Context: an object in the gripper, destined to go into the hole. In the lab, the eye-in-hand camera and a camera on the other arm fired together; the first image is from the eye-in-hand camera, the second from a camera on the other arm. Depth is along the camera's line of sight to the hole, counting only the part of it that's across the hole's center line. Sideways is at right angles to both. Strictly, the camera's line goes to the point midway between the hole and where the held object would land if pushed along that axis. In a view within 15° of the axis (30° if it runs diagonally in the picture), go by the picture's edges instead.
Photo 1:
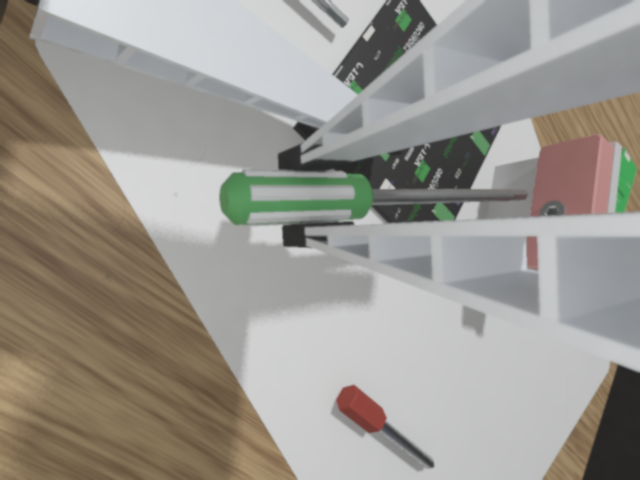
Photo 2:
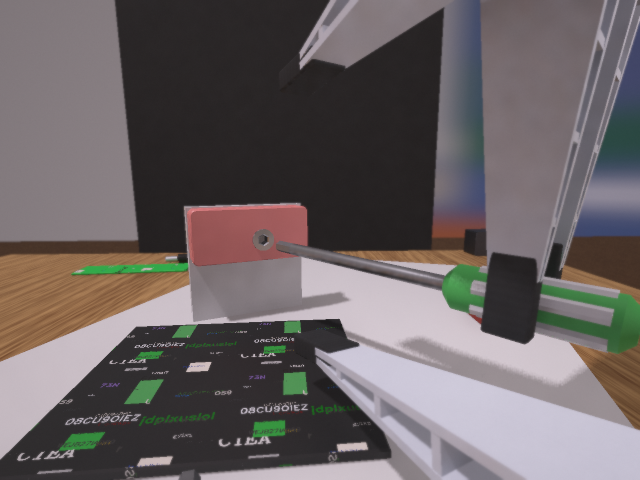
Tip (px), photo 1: x=522, y=194
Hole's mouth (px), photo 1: x=551, y=212
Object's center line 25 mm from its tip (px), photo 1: x=484, y=195
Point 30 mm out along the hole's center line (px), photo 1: x=513, y=189
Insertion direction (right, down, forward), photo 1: [0.82, 0.29, 0.50]
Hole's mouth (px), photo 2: x=263, y=240
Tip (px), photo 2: x=279, y=245
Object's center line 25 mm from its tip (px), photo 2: x=316, y=254
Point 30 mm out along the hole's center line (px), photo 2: x=282, y=249
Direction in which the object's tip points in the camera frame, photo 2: [-0.72, -0.15, 0.68]
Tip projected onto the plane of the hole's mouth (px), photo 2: x=264, y=238
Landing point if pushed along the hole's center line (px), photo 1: x=552, y=212
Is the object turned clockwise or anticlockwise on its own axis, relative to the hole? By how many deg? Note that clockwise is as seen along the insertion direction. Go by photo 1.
2° clockwise
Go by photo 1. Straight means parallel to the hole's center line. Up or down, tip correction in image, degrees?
Down 18°
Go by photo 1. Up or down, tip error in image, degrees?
Up 18°
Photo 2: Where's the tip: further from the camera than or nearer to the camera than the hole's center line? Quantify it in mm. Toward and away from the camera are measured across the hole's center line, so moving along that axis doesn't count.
0.0 mm
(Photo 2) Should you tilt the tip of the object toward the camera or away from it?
away
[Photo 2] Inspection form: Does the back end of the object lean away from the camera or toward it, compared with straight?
The back end leans 19° away from the camera.
